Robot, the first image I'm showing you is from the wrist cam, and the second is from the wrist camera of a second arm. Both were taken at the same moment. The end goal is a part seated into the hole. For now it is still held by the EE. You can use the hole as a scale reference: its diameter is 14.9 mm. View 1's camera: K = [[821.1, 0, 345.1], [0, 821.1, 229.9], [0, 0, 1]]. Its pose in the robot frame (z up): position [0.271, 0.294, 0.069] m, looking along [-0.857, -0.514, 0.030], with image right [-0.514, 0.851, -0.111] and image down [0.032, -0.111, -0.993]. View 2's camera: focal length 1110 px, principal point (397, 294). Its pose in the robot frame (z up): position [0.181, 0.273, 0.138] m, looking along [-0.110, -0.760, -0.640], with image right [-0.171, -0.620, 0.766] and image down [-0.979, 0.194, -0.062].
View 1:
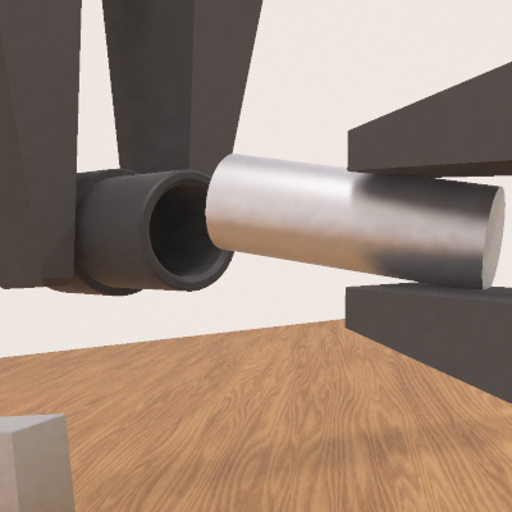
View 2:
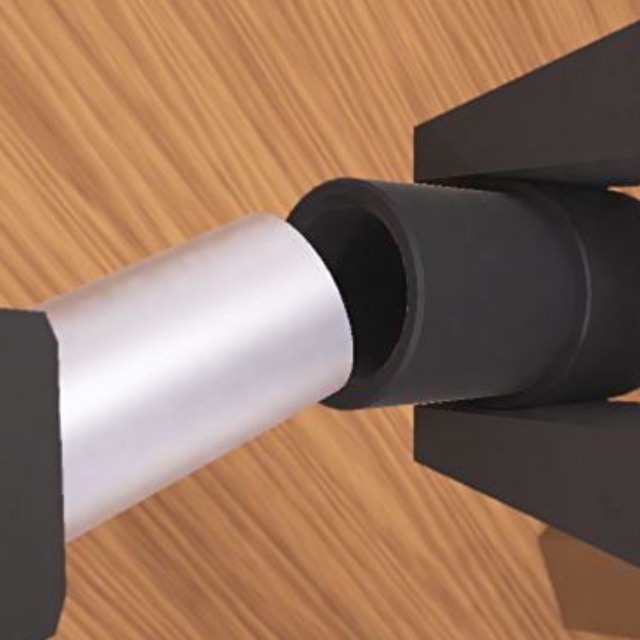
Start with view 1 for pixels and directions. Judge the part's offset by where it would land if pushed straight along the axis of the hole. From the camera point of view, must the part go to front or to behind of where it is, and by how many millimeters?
To front, 1.0 mm
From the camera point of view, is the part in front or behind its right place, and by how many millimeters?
Behind, 1.0 mm
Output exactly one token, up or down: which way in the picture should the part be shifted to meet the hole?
down
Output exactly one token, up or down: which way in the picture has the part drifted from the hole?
up
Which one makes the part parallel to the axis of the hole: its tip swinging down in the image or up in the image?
Down
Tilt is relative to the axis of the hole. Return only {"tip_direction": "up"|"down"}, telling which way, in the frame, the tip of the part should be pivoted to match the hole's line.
{"tip_direction": "down"}
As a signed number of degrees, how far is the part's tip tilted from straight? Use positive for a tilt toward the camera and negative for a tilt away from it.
+23°
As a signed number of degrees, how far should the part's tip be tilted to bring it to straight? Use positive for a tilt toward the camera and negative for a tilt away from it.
-23°
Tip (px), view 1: (230, 201)
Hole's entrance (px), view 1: (192, 230)
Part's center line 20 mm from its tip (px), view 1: (353, 219)
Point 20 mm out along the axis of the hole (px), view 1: (278, 228)
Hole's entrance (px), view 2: (336, 294)
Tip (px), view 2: (290, 304)
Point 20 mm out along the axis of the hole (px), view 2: (123, 294)
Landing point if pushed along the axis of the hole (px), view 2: (372, 303)
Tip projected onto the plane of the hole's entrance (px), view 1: (195, 203)
